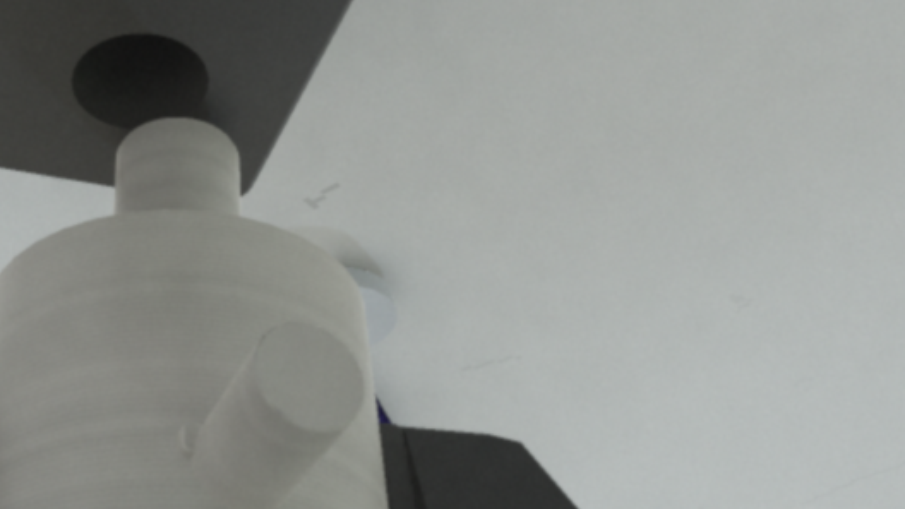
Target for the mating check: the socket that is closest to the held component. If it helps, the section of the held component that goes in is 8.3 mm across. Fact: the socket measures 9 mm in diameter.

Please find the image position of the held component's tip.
[177, 156]
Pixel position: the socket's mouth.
[140, 83]
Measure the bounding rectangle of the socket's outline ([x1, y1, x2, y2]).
[71, 33, 208, 129]
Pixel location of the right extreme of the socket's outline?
[208, 80]
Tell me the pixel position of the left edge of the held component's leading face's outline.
[119, 156]
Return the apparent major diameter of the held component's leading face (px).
116
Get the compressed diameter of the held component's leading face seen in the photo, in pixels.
74
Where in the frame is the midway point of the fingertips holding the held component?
[170, 422]
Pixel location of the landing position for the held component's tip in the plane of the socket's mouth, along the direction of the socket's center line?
[176, 140]
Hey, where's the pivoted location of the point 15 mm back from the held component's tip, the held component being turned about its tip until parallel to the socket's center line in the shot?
[186, 348]
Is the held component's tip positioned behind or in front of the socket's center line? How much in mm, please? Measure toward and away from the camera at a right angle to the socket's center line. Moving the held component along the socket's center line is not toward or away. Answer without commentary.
5.8 mm behind
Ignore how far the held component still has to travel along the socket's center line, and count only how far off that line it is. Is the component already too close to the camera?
No
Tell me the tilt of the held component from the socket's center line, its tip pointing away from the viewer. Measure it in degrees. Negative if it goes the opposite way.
-1
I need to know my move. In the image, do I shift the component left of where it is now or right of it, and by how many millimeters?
Left of it, 2.3 mm
